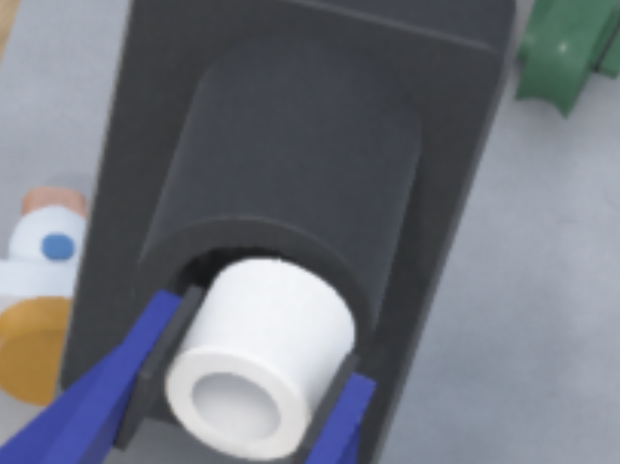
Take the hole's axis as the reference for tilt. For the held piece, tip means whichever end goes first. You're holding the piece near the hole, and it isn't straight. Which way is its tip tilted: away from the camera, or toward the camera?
toward
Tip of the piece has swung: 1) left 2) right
2
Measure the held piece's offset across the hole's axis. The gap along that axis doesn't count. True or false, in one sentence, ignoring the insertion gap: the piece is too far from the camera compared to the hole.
False, it is not too far from the camera.
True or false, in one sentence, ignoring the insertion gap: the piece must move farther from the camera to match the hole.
True, it must move farther from the camera.
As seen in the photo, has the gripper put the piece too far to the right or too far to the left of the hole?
It has put it too far to the right.
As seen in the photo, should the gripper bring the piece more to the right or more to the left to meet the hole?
It should bring it more to the left.
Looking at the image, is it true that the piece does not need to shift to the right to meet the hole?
Yes
